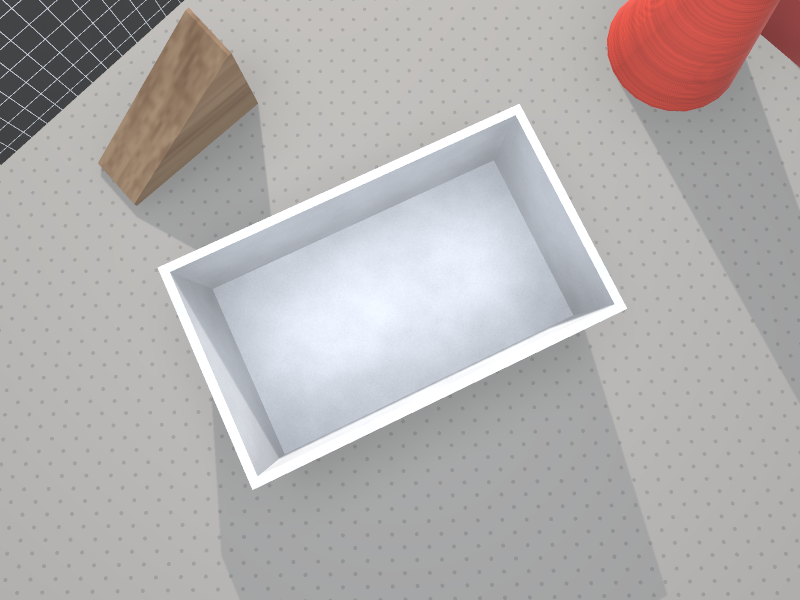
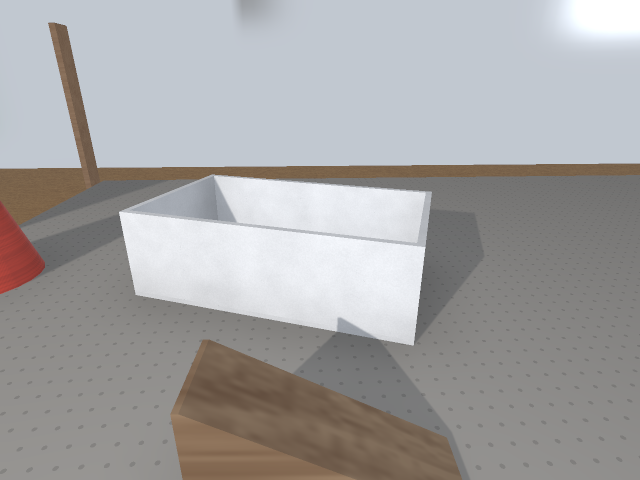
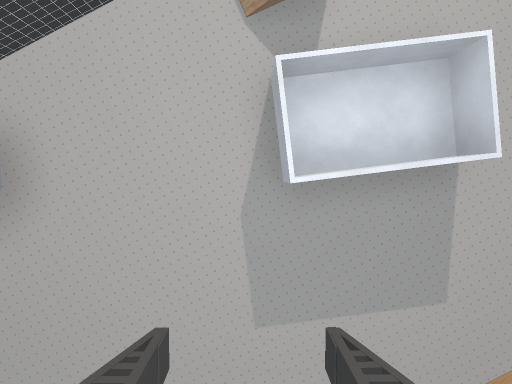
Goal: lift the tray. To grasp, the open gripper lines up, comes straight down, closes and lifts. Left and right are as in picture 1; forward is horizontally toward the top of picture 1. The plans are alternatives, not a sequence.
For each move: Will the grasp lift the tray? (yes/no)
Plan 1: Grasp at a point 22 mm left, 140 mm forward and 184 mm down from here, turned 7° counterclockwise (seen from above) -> yes
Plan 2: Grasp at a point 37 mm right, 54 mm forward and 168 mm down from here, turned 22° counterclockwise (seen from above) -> no
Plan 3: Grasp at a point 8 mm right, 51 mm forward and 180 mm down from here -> no
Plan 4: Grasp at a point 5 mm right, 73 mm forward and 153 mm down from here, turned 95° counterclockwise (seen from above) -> no
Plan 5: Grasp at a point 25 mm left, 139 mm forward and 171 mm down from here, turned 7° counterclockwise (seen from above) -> yes
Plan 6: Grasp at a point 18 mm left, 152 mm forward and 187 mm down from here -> yes
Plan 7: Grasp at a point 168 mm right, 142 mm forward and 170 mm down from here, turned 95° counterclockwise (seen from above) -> no
